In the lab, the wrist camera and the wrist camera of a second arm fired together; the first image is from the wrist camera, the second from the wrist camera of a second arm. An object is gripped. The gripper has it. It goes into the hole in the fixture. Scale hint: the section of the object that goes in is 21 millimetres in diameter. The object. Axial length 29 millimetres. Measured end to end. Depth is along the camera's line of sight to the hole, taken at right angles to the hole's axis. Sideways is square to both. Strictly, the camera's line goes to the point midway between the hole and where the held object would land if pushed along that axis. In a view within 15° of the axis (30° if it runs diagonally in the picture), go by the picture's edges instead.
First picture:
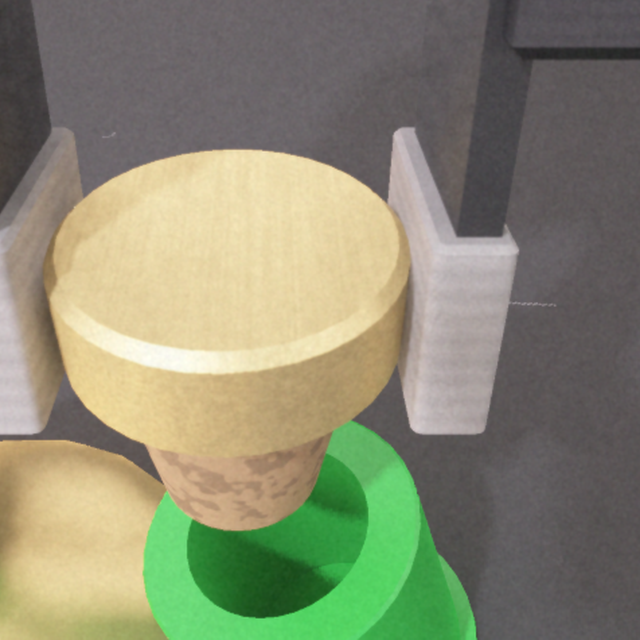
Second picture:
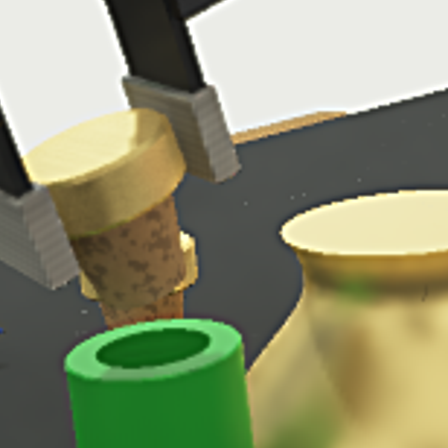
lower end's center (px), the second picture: [145, 285]

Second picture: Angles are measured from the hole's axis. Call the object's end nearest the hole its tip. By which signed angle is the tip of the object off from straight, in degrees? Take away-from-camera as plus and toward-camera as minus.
+10°
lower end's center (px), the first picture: [241, 463]
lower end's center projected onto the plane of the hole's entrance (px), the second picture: [153, 347]
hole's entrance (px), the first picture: [275, 525]
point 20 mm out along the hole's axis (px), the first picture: [213, 414]
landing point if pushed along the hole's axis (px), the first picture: [275, 525]
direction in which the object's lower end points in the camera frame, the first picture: [0.01, 0.77, 0.64]

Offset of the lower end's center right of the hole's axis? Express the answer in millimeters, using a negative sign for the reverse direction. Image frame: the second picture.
0

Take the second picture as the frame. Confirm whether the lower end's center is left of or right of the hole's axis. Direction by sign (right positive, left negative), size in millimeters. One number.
0
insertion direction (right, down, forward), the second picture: [0.11, 0.97, 0.19]
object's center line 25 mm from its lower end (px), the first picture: [229, 270]
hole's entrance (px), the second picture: [153, 347]
